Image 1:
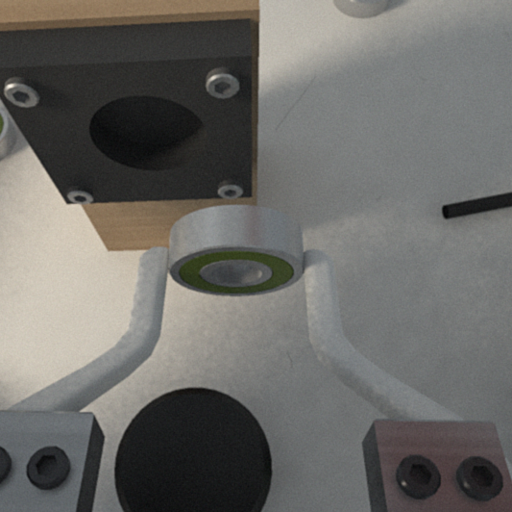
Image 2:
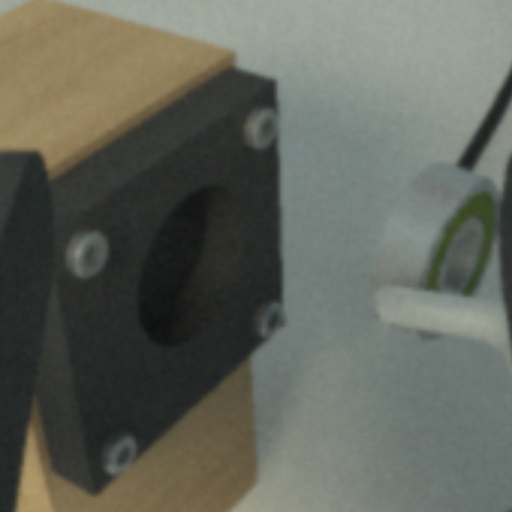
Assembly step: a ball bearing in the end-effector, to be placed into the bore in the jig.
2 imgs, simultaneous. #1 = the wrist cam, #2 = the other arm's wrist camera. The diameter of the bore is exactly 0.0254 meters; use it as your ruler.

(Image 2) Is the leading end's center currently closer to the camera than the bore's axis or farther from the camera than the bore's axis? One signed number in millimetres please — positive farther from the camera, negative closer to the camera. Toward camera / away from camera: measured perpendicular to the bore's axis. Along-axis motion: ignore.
11

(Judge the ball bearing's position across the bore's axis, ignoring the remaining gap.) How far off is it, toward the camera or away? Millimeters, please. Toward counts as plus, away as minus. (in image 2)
-11 mm

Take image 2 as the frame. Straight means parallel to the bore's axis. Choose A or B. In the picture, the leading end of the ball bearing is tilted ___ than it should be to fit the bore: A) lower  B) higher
B
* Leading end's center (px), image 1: (236,237)
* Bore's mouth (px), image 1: (149,137)
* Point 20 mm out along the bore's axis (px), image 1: (145,217)
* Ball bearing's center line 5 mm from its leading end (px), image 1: (236,261)
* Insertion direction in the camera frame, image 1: [-0.02, -0.93, 0.37]
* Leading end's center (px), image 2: (416,243)
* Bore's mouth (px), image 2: (193,267)
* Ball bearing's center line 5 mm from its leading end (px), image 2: (445,255)
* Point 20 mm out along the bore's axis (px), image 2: (304,314)
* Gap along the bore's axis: 27 mm
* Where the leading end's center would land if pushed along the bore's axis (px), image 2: (265,187)
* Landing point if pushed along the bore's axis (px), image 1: (233,121)

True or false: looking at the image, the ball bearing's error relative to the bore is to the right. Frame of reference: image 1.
True

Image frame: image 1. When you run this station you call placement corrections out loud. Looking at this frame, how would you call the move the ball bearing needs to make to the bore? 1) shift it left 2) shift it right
1
